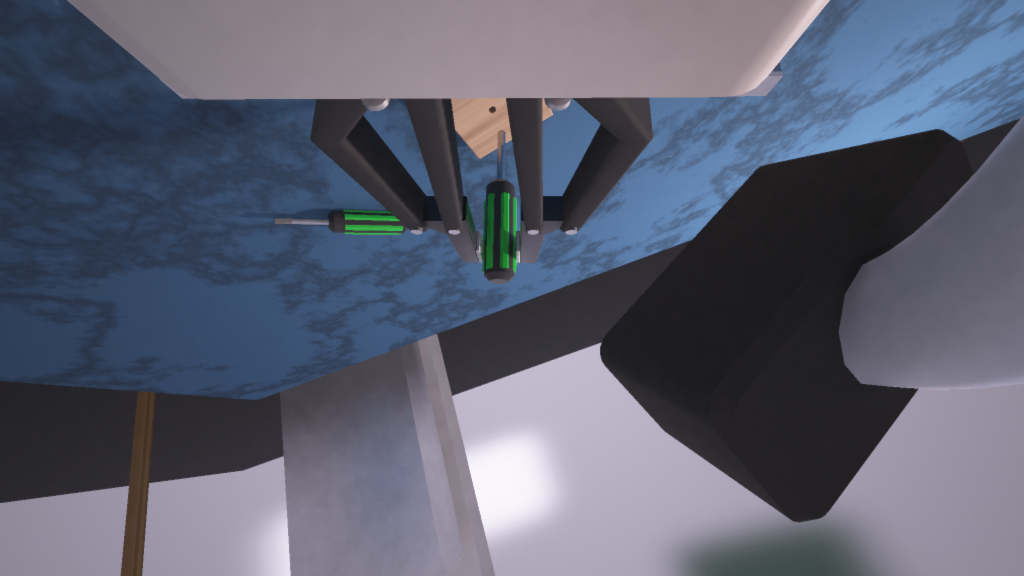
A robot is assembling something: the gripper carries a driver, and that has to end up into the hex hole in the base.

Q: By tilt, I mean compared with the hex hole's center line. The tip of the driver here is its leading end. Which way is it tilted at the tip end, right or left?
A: right
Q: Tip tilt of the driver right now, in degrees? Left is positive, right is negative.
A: -20°
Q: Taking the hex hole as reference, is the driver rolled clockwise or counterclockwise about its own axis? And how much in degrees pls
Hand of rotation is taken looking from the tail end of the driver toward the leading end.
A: Can't tell exactly from this view: probably between 44° clockwise and 7° clockwise. I'd look again from closer, or from another side.
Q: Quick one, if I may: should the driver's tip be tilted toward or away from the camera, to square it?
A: Away
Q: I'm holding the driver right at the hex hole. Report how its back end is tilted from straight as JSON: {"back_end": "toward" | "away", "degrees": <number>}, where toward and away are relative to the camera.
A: {"back_end": "away", "degrees": 5}
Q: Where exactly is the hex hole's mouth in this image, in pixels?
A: (492, 109)
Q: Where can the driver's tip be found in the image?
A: (501, 132)
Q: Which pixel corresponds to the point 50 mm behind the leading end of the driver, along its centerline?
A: (500, 212)
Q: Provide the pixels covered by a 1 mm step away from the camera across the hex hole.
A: 1.4
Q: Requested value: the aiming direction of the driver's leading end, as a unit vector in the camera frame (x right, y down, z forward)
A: [0.01, -0.97, 0.24]
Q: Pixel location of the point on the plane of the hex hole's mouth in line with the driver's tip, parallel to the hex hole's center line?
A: (493, 110)
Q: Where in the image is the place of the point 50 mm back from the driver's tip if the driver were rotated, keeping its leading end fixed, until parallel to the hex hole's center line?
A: (529, 200)
